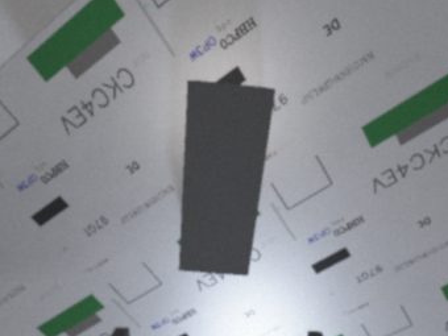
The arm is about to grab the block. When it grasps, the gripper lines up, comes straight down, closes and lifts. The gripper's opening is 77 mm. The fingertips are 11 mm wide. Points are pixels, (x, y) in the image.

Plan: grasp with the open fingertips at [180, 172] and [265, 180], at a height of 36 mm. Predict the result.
It's held firmly, and lifts cleanly.
